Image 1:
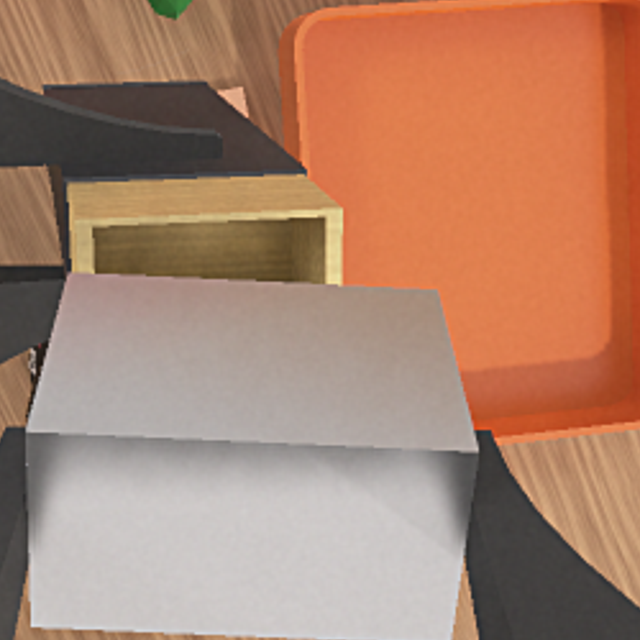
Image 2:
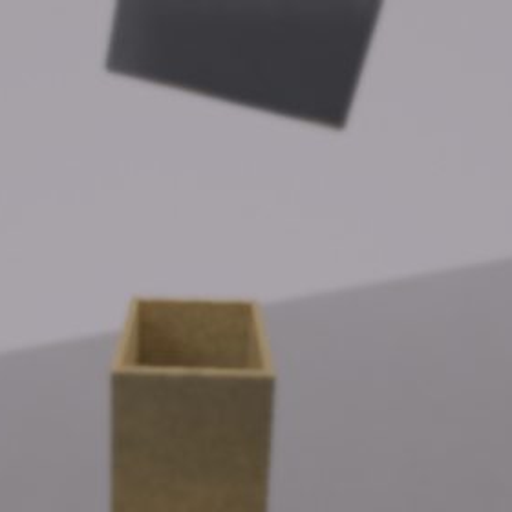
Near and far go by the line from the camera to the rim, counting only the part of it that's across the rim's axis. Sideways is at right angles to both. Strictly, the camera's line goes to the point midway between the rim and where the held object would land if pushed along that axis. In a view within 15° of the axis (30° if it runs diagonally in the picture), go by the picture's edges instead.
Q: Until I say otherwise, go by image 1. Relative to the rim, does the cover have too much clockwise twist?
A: Yes.

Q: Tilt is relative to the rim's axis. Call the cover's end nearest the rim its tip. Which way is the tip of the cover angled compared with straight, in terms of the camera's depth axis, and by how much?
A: Toward the camera, 6.3°

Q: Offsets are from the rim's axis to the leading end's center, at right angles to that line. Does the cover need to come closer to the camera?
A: Yes.

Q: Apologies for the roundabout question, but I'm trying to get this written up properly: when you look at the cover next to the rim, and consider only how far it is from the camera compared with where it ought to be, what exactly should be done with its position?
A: Move it closer to the camera

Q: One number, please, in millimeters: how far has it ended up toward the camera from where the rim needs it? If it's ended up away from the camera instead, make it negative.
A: -2.6 mm

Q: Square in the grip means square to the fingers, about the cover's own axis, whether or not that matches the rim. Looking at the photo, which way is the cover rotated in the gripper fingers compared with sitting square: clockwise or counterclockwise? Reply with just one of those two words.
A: clockwise

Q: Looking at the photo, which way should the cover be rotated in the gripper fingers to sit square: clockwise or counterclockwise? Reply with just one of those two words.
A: counterclockwise

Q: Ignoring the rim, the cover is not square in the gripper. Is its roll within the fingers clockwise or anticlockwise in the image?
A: Clockwise

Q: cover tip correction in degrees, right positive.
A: -13.7

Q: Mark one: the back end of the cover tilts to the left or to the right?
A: left
